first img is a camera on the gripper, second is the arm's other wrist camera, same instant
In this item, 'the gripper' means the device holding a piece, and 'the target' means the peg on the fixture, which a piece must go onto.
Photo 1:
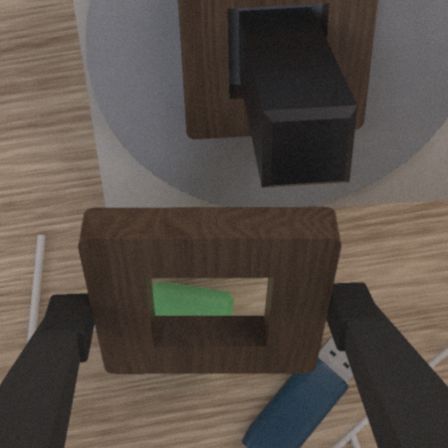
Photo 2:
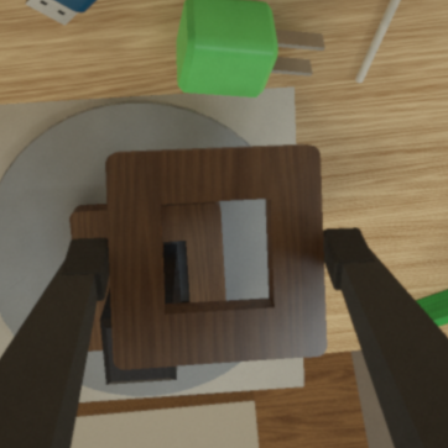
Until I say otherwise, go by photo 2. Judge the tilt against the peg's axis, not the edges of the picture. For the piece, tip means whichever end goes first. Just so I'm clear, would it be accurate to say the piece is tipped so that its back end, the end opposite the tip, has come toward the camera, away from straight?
Yes
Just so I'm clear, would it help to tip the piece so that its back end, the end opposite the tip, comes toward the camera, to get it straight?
No
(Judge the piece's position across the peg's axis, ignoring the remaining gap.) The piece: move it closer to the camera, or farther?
Farther
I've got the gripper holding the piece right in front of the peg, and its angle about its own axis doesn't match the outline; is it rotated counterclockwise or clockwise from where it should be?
It's rotated 1.6° clockwise from where it should be.
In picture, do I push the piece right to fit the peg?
No
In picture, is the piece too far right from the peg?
Yes
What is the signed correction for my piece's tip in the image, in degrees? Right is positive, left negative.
2.1°
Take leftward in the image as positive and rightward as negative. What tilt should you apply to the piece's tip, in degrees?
-2.1°
